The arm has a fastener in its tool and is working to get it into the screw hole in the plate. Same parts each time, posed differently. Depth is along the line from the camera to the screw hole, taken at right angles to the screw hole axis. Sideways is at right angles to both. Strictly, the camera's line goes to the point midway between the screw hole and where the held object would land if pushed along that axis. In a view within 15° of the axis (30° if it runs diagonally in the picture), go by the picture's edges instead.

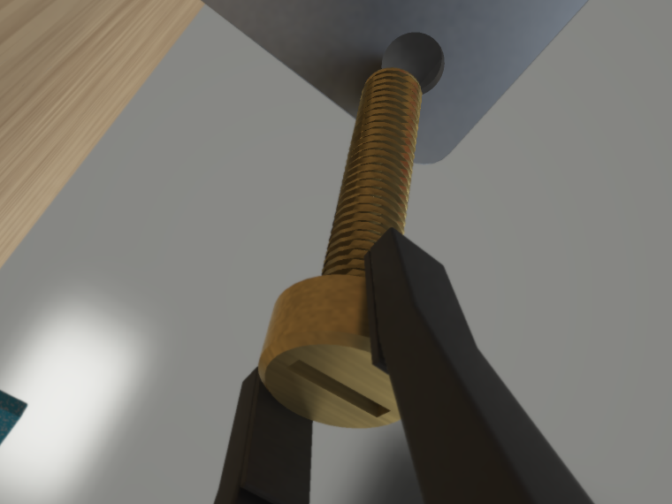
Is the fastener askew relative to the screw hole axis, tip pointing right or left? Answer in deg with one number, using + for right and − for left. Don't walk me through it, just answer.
15
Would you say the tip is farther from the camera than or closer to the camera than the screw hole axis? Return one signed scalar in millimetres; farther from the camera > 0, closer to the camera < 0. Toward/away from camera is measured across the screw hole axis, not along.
3.9
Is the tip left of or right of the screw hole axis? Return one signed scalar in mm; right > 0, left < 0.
-7.2
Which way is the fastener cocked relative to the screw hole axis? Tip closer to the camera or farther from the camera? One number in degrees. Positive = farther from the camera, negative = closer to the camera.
-13
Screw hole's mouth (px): (413, 65)

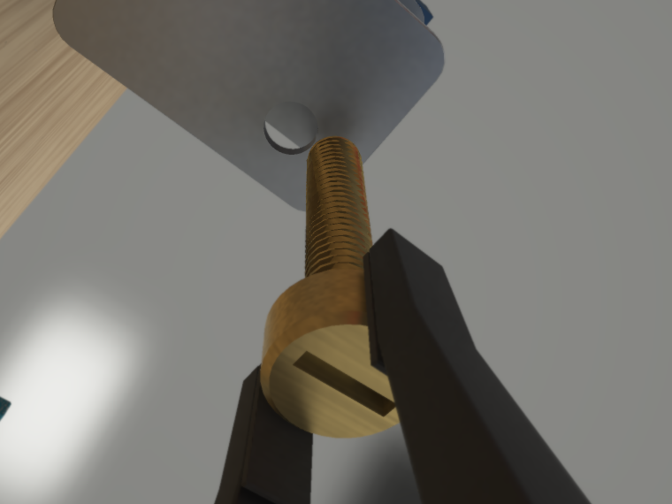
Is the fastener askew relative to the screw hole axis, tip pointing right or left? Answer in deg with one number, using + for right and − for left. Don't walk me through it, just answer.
-2
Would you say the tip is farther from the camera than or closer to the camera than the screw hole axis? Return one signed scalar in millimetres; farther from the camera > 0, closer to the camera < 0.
2.7
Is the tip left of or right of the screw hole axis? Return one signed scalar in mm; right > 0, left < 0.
13.6
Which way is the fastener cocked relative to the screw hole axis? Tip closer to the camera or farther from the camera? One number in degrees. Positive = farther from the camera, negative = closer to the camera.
-3
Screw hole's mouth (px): (290, 128)

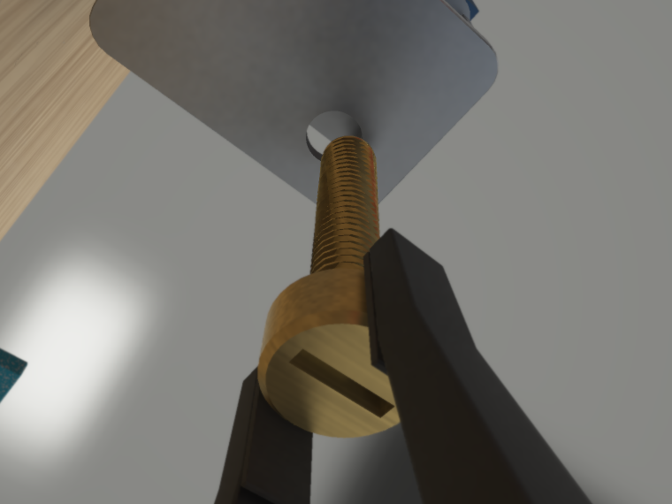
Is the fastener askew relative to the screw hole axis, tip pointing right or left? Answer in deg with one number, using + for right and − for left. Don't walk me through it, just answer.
0
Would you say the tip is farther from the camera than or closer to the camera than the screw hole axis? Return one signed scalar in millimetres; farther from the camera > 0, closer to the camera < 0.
3.4
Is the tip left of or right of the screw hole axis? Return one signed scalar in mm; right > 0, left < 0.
4.4
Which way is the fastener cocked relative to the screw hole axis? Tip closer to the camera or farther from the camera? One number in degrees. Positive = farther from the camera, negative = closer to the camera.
0
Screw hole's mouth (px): (334, 138)
